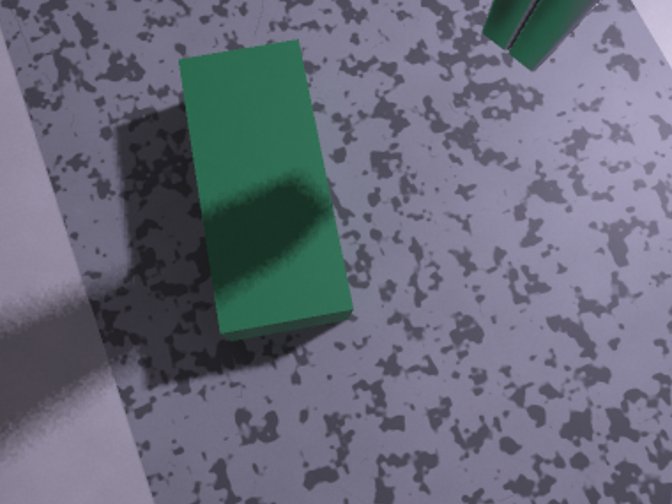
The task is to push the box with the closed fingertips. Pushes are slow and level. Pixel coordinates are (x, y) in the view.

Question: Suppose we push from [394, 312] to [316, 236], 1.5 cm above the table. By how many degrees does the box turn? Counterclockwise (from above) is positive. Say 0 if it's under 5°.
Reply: -20
